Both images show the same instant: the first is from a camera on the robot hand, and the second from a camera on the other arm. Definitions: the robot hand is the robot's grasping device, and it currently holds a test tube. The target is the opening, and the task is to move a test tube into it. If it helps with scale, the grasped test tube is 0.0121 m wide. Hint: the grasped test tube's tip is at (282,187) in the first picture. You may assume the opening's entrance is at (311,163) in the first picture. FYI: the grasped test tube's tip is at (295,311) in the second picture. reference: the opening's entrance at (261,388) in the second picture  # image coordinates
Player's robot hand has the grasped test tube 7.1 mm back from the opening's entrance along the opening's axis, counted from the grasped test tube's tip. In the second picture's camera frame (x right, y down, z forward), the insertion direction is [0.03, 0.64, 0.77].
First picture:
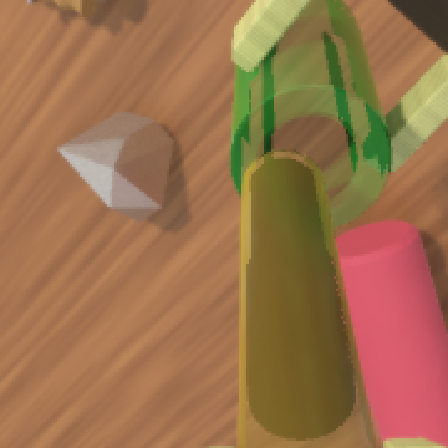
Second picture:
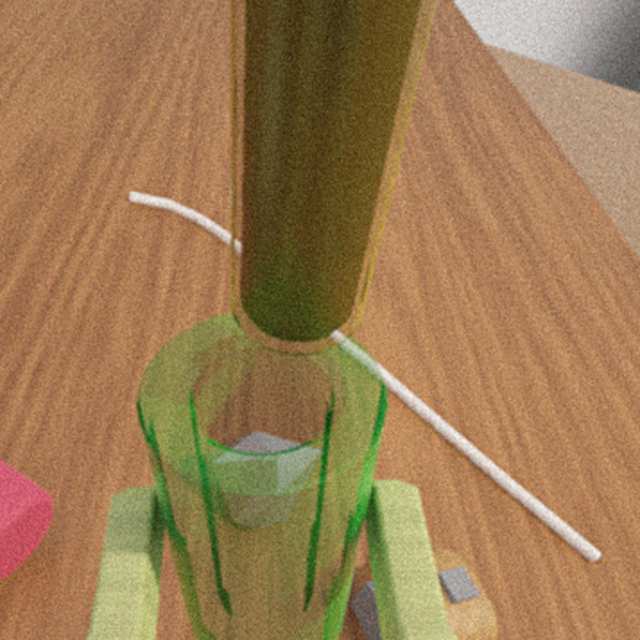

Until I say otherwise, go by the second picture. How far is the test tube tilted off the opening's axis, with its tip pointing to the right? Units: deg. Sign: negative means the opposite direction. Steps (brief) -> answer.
Tip at (295,311)
20 mm back along its center line: (321,94)
If it were straight, that would be at (303,82)
The difference has a component of 16.9 px to the right
At about 14.9 px/mm, that's 16.9 / 14.9 = 1.1 mm
Its tail end leans asin(1.1 / 20) = 3° that way, so its tip points to the left
Answer: -3
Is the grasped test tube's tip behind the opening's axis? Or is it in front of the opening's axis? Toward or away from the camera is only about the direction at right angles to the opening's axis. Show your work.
The second picture: tip at (295,311), opening at (261,388)
The first picture: tip at (282,187), opening at (311,163)
Let g be the gap along the axis, d the offset away from the second picture's camera, and s the offset to the right in the second picture
s ≈ 3.2 mm
In the second picture it looks 7.0 mm out along the axis: 0.69 g + 0.73 d - 0.03 s = 7.0
In the first picture it looks -4.4 mm across the axis (right is positive): -0.74 d - 0.67 s = -4.4
Solving: g = 7.1 mm, d = 3.0 mm
Answer: behind
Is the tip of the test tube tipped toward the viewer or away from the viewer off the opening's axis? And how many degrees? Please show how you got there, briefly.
If it were straight, the test tube would be seen about 50° from end-on
It's seen about 45° from end-on
Its tail end leans 50 - 45 = 5° toward the viewer, so its tip points away from the viewer
Answer: 5° away
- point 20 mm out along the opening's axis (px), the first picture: (317,231)
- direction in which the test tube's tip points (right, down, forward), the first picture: [-0.02, -0.53, 0.85]
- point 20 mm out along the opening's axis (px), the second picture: (257,202)
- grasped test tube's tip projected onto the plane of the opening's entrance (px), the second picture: (293,366)
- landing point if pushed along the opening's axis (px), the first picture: (281,165)
